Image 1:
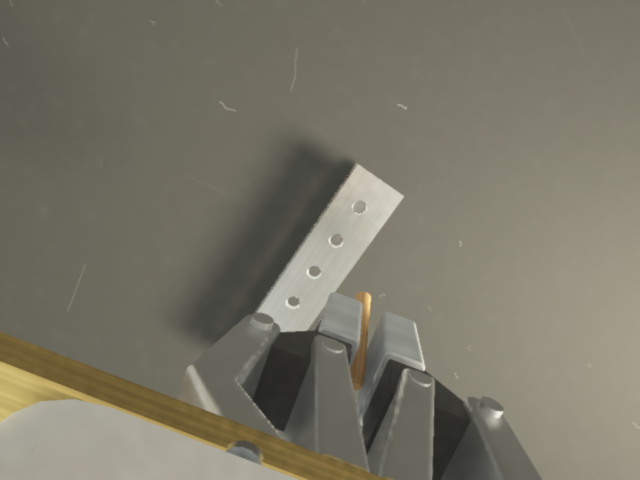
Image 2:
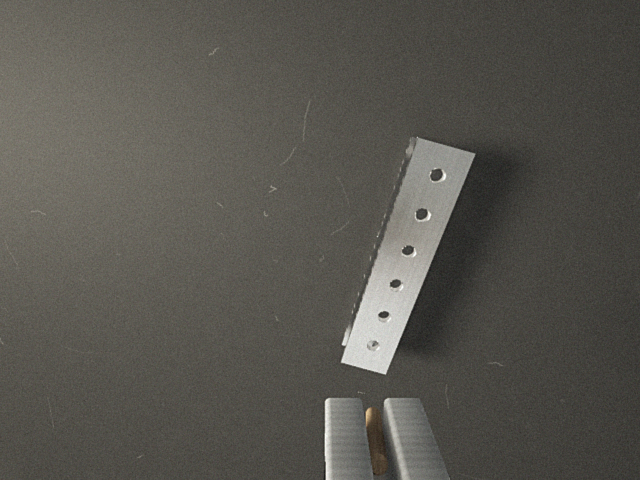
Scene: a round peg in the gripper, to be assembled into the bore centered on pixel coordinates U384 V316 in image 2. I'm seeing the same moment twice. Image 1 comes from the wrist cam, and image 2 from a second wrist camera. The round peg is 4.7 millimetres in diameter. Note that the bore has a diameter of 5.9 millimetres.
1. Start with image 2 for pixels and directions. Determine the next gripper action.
Swing the round peg's rear end 27° away from the camera, pivoting on its leading end. Move the round peg 0.0088 m right and 0.0025 m away from the camera. Then slide it straight in.
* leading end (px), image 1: (363, 295)
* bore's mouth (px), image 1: (336, 241)
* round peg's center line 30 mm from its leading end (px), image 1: (355, 379)
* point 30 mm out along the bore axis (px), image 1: (336, 257)
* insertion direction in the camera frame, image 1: [0.03, -0.24, 0.97]
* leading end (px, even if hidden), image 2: (373, 414)
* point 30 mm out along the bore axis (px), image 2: (391, 356)
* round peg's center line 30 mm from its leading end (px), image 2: (377, 461)
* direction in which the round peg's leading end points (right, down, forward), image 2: [0.12, 0.14, 0.98]
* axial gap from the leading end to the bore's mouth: 0.0607 m
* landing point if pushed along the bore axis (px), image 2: (365, 314)
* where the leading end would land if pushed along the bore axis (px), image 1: (354, 250)
